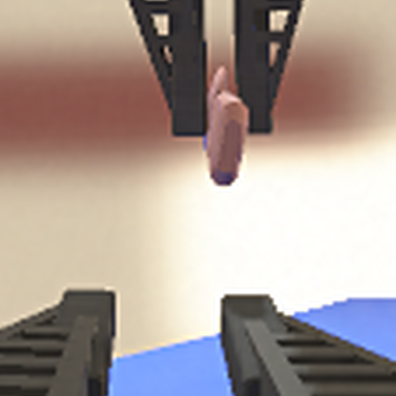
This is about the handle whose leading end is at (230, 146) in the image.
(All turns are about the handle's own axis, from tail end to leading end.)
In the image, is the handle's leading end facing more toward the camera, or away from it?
toward

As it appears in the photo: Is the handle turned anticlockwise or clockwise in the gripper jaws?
clockwise

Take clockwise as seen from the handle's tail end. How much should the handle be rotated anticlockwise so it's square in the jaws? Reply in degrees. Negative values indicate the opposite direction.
-12

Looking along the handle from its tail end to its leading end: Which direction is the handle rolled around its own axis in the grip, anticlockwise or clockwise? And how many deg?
anticlockwise, 12°

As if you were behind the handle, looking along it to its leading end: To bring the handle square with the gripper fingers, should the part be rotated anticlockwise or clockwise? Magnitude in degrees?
clockwise, 12°
